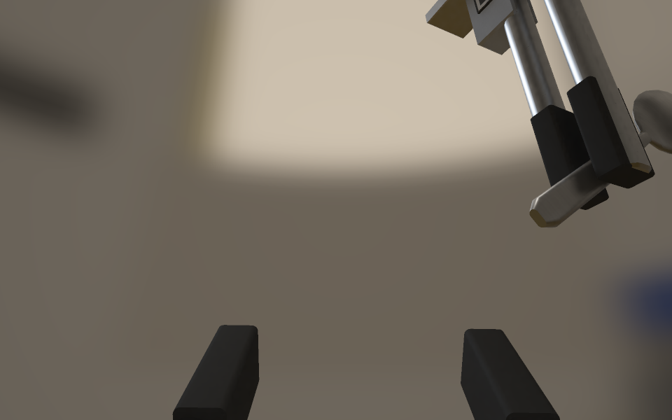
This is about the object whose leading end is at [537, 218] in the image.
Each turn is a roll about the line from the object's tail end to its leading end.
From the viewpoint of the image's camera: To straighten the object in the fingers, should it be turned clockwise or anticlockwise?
Clockwise
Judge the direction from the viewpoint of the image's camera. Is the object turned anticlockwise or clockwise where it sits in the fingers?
Anticlockwise
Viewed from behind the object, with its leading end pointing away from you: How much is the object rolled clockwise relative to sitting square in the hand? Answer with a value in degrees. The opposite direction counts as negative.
6
